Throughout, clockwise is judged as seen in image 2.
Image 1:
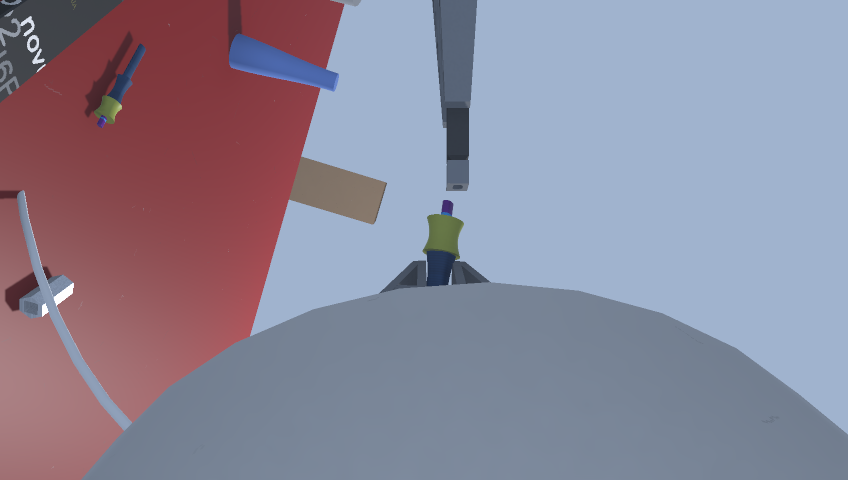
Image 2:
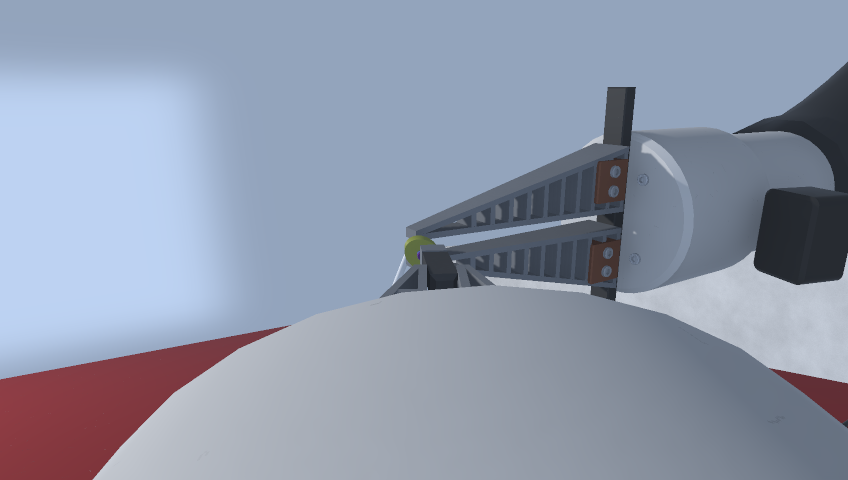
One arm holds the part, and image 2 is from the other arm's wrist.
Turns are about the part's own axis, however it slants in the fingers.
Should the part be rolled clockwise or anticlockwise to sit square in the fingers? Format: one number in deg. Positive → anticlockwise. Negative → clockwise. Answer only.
+26.5

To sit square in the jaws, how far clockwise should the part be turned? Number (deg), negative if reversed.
-26.5
